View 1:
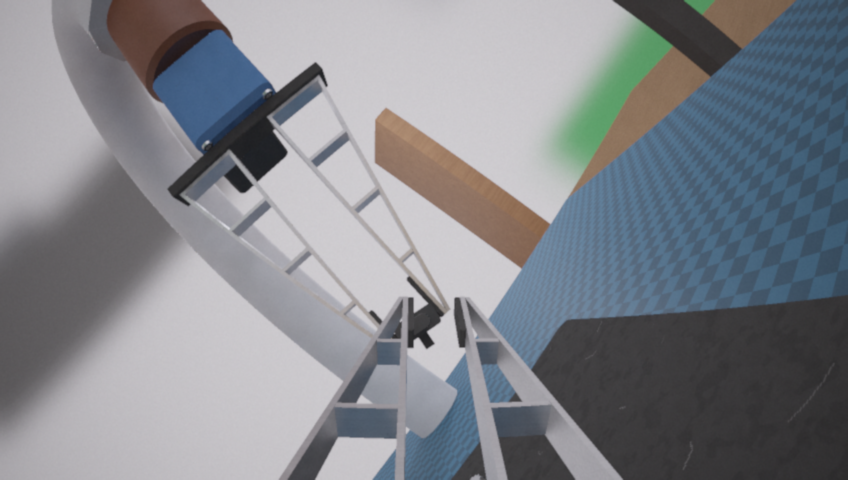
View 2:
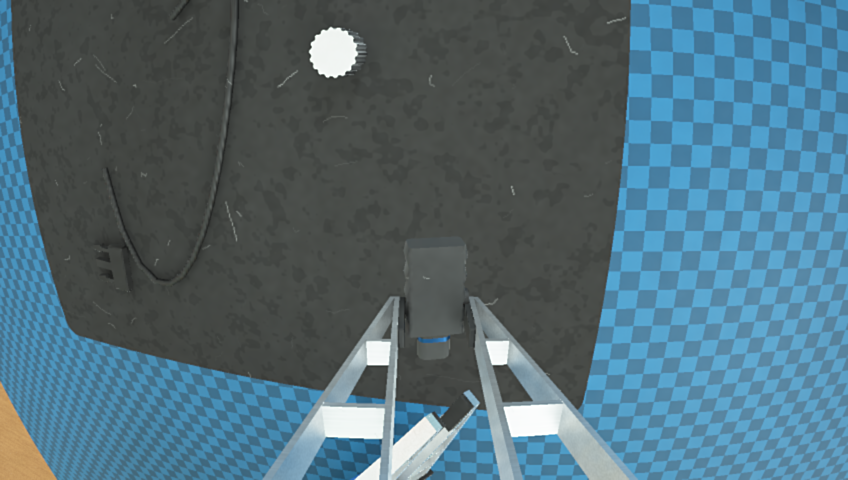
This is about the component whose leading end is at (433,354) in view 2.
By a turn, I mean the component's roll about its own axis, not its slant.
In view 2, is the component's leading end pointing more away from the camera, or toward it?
Away
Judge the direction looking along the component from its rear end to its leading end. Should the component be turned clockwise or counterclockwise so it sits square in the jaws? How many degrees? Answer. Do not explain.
9 degrees clockwise
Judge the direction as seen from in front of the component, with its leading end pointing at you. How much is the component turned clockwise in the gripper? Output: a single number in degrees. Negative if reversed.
9
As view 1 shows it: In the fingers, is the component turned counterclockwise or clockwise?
Clockwise
